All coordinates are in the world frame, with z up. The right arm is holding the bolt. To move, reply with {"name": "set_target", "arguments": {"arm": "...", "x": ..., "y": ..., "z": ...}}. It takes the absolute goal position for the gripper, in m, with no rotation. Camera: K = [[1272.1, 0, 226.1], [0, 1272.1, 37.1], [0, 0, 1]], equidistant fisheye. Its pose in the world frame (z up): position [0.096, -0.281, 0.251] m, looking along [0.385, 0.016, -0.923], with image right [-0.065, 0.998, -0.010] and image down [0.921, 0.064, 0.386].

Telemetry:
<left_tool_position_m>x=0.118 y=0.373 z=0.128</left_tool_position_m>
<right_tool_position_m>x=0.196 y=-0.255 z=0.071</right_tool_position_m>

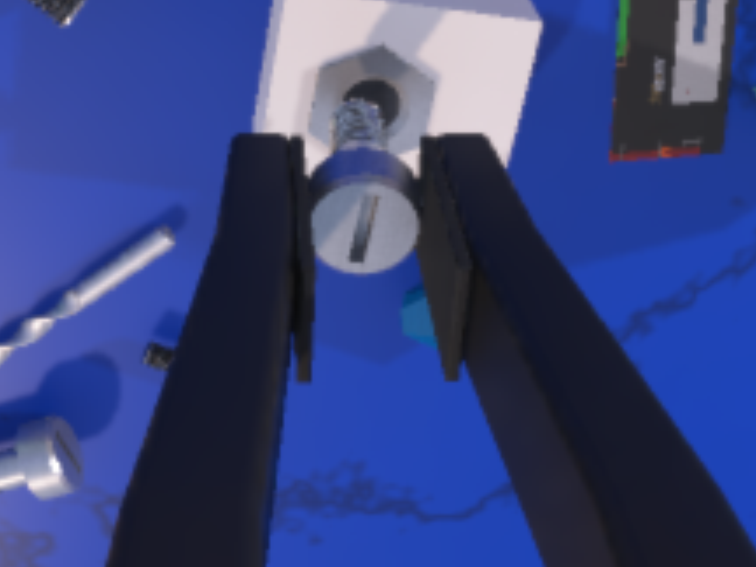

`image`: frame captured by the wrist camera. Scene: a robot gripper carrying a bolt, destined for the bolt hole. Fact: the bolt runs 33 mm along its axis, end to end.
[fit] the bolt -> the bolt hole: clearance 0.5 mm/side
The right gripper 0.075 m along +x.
{"name": "set_target", "arguments": {"arm": "right", "x": 0.271, "y": -0.255, "z": 0.071}}
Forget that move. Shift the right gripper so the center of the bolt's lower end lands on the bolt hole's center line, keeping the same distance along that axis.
{"name": "set_target", "arguments": {"arm": "right", "x": 0.197, "y": -0.251, "z": 0.071}}
